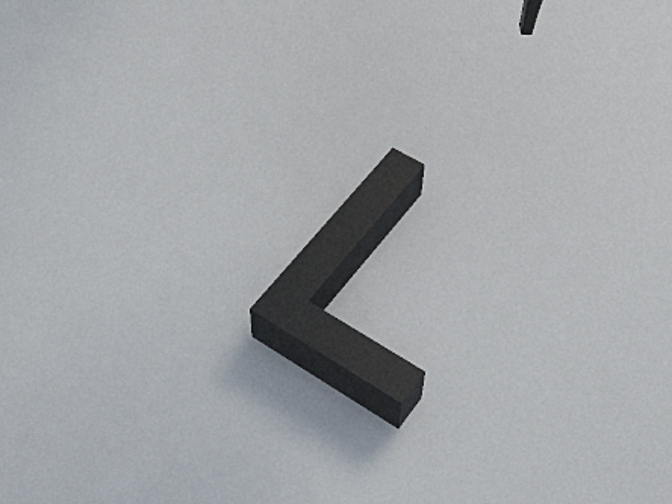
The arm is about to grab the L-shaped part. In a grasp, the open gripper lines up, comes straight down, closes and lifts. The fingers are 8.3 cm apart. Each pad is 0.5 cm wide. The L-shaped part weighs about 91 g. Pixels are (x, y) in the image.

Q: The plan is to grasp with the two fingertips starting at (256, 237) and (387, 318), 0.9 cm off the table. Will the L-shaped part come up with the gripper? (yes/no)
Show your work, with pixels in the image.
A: Way in: clear.
The fingers overlap it by 1.7 cm from their tips.
Width at the pads: 1.9 cm
Once gripped, the pads press on it head-on.
Weight: about 91 g
Center of mass: (344, 286), 1.6 cm horizontally from the middle of where it's gripped
The pads can hold that.
Answer: yes
